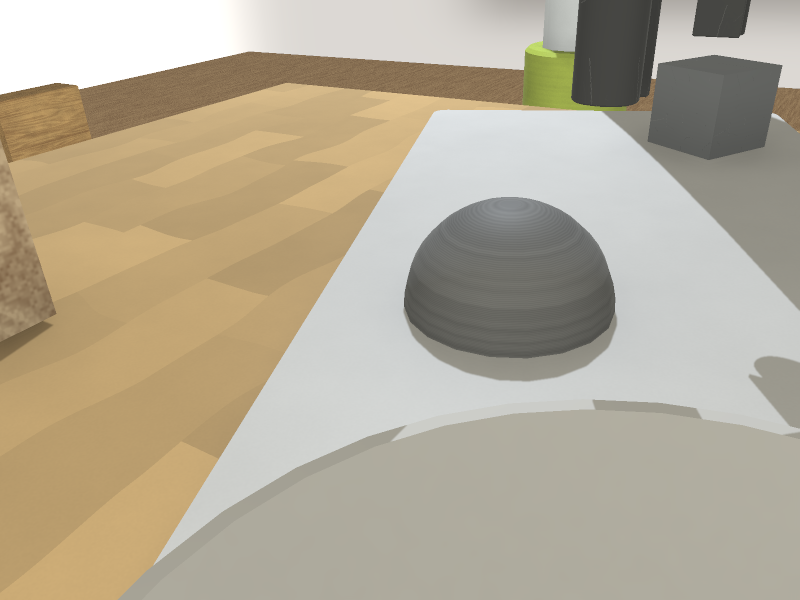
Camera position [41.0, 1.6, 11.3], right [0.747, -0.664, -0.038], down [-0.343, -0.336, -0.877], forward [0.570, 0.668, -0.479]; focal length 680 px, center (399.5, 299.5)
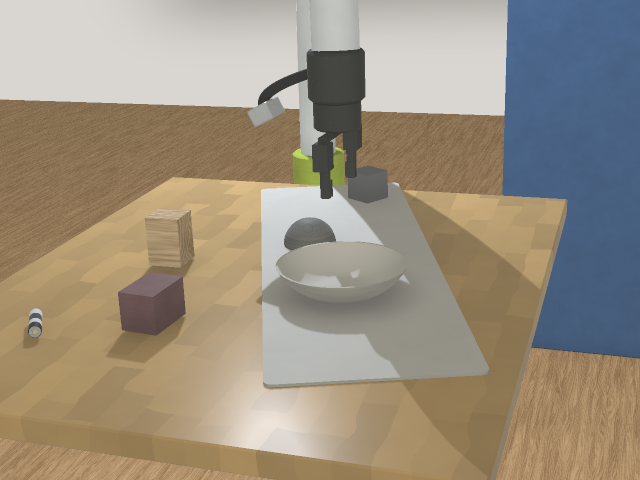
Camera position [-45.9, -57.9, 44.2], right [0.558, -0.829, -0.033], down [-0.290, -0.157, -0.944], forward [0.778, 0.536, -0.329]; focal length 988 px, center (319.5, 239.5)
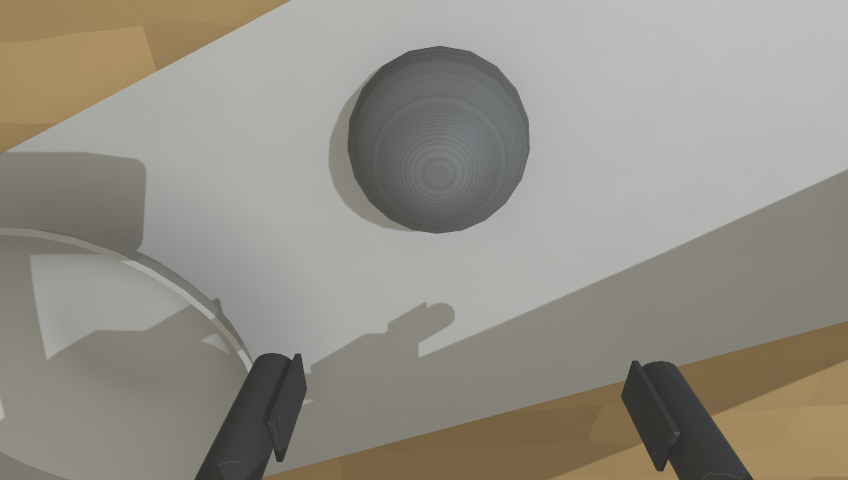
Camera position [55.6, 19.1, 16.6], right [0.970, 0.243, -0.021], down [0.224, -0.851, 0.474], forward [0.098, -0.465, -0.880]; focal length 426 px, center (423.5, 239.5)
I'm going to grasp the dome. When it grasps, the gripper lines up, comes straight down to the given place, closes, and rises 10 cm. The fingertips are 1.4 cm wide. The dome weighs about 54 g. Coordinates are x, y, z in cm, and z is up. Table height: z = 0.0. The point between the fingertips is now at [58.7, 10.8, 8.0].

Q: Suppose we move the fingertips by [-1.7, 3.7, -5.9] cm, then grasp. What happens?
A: It slips out of the fingers as they lift.
